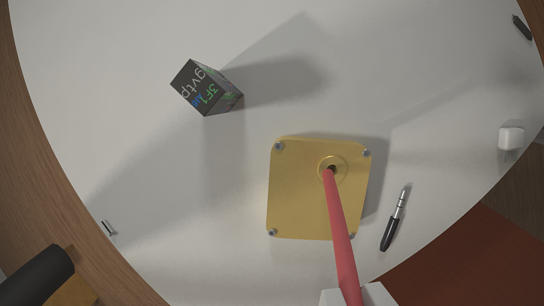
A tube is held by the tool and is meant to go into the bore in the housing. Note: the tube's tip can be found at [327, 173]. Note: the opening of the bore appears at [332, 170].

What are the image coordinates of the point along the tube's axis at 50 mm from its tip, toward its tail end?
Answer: [336, 216]

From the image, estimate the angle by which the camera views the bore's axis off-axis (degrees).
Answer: 20°

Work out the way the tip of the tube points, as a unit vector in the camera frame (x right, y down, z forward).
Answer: [0.10, -0.38, 0.92]

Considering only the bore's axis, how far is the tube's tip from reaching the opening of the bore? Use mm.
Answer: 8.6 mm

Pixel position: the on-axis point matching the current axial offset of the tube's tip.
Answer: [334, 173]

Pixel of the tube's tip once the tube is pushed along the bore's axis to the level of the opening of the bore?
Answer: [325, 170]

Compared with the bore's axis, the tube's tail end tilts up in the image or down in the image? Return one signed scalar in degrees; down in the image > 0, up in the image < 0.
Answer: 11

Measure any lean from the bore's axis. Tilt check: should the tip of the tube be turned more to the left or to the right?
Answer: left

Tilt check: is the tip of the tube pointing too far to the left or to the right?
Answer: right
